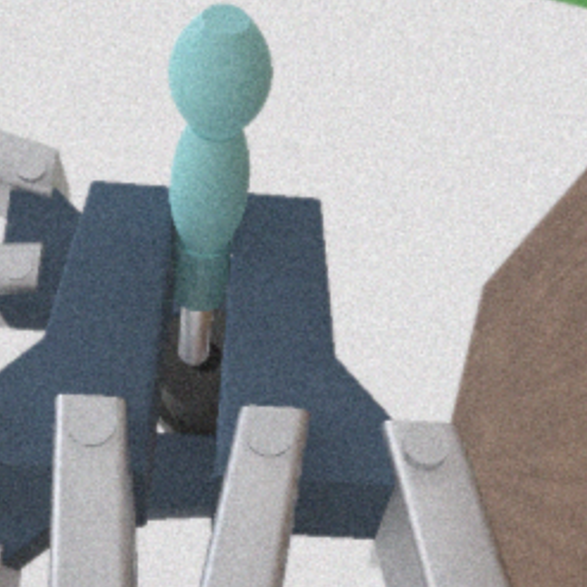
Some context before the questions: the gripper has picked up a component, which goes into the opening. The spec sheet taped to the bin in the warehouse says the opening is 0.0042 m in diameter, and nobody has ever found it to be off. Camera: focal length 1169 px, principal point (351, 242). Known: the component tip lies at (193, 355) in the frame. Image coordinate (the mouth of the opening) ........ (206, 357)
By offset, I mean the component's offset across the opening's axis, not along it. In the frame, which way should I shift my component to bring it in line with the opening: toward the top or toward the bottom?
top

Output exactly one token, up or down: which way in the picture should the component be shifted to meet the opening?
up

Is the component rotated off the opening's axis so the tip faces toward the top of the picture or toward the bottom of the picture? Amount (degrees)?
Down, 21°

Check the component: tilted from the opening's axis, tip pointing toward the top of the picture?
No

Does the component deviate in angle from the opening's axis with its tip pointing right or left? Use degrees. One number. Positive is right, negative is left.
-3

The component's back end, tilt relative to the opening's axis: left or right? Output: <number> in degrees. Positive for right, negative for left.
3

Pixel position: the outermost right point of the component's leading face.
(205, 355)

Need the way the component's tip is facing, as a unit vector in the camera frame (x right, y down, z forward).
[-0.16, 0.65, 0.74]

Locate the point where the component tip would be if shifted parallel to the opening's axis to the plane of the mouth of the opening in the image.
(193, 367)

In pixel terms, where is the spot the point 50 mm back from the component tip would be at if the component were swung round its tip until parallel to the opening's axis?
(184, 213)
